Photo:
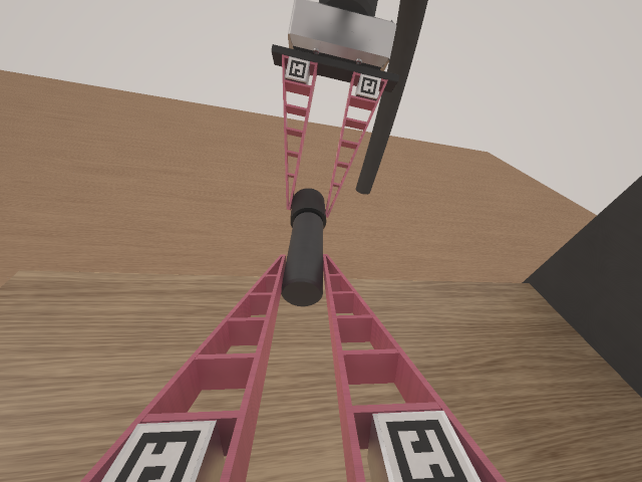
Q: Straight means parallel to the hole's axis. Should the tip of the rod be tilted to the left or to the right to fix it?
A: The tip should be tilted to the left.

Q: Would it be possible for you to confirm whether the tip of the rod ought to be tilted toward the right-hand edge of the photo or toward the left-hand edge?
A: It ought to be tilted toward the left-hand edge.

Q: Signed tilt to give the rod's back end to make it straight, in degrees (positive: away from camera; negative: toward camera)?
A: +4°

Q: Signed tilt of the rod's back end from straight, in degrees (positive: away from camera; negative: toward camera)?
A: -4°

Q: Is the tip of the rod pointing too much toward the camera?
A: No

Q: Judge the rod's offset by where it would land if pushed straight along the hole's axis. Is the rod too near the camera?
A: Yes
